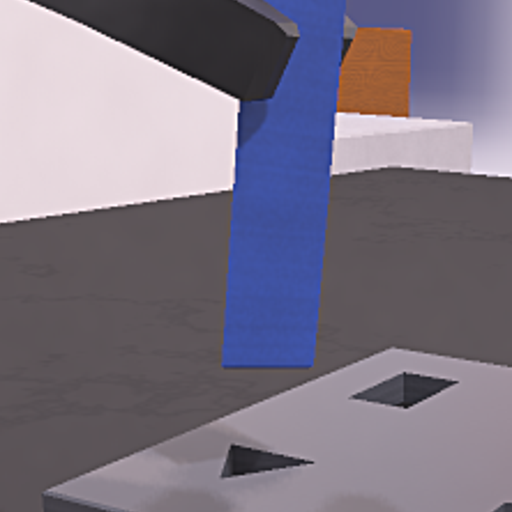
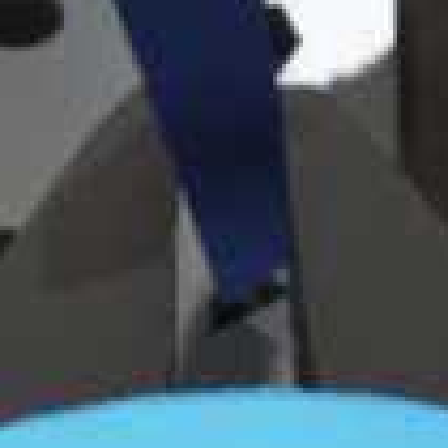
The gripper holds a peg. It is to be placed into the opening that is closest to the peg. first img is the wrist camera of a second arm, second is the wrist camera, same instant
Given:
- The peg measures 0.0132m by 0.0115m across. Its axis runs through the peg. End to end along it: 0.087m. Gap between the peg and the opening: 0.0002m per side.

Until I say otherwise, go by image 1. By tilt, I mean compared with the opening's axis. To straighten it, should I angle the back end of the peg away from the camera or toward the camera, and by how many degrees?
Toward the camera, 5.4 degrees
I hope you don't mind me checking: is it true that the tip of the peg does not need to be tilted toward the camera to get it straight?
Yes
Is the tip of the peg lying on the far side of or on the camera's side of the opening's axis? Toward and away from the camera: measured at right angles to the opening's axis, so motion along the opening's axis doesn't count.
Camera's side
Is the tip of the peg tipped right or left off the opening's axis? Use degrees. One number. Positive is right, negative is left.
-5.5
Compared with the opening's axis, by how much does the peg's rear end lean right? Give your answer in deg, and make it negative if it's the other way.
5.5
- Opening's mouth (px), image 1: [256, 461]
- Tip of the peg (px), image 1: [252, 363]
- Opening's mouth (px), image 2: [240, 287]
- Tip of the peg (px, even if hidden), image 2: [250, 257]
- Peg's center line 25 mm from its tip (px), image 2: [231, 186]
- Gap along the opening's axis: 13.4 mm
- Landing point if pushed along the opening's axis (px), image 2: [246, 285]
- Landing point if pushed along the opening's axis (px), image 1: [255, 463]
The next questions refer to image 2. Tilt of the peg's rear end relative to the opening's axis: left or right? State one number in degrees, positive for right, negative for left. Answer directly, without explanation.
-7.6
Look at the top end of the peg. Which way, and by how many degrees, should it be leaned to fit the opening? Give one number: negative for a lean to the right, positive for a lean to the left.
-7.6°
